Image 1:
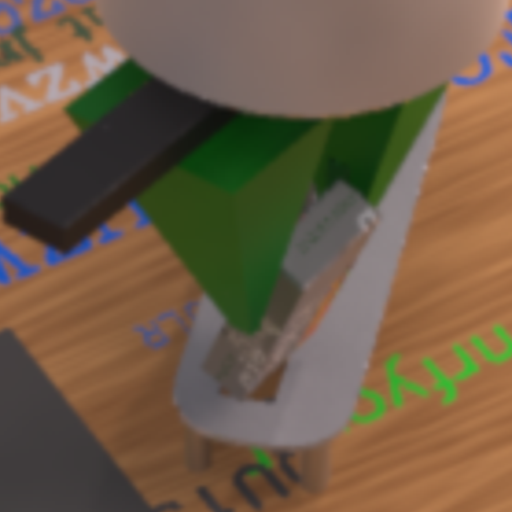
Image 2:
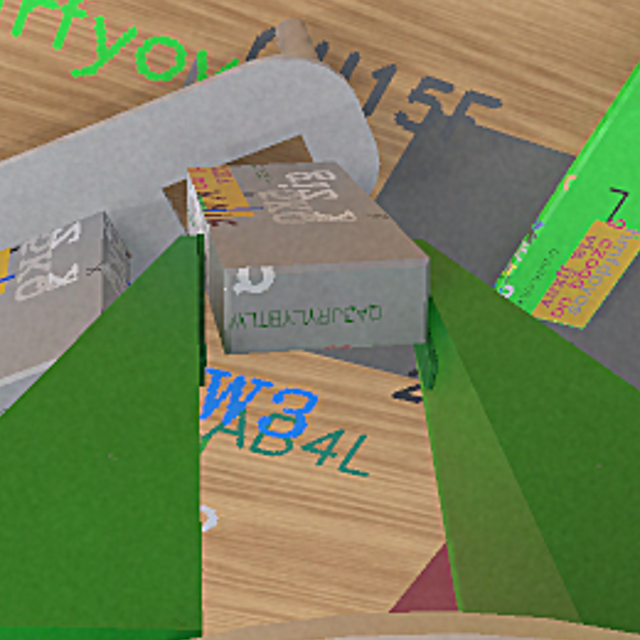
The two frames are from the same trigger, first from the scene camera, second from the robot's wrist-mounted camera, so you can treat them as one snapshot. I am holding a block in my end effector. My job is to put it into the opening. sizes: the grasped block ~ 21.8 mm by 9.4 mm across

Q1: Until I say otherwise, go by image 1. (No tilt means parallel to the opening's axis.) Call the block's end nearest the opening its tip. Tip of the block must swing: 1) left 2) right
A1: 2
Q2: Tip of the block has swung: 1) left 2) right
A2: 1
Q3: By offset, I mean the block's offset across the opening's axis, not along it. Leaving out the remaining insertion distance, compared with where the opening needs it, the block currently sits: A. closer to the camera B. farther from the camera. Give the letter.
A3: A
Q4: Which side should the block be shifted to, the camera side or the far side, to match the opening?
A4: The far side, 2.4 mm.
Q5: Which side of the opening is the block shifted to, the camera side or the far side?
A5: The camera side, 2.4 mm.
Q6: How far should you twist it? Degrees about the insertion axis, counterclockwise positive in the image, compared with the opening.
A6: +23.9
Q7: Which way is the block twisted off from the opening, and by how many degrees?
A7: Clockwise, 23.9°
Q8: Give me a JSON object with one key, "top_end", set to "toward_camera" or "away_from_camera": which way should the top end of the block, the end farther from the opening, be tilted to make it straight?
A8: {"top_end": "away_from_camera"}
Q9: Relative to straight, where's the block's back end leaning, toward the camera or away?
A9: It's leaning toward the camera.
